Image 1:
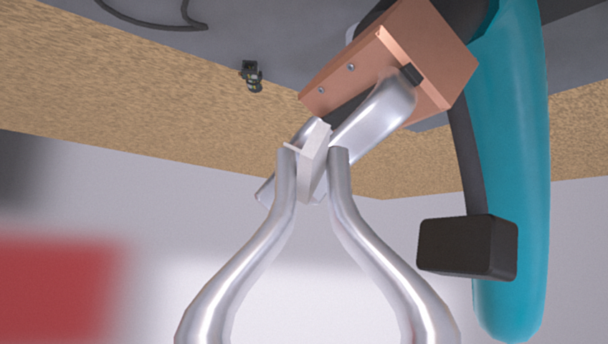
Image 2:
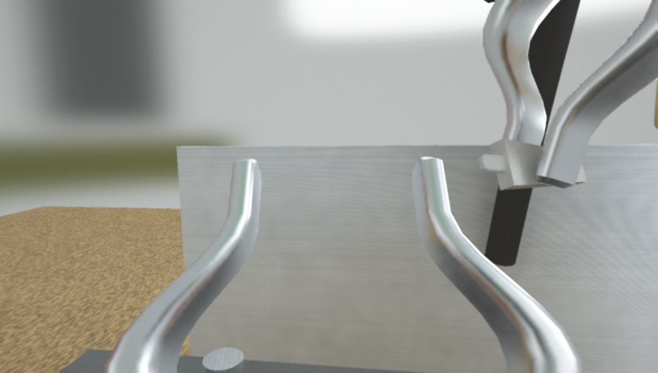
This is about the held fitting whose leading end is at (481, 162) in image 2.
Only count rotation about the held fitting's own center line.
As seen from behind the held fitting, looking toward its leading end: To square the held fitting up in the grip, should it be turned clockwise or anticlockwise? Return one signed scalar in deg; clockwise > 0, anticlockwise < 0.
-27
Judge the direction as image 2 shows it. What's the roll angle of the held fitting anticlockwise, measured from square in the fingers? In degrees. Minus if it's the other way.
27
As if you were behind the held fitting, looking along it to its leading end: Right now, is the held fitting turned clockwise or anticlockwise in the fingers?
clockwise
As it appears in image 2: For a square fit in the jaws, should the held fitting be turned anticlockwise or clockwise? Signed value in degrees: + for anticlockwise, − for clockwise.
-27
